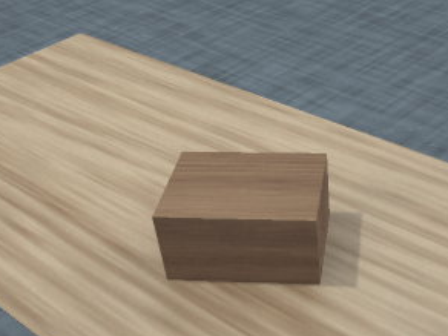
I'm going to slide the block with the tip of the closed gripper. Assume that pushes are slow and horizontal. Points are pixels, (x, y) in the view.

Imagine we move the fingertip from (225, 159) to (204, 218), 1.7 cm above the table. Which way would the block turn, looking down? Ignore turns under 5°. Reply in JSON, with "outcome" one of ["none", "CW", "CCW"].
{"outcome": "CCW"}
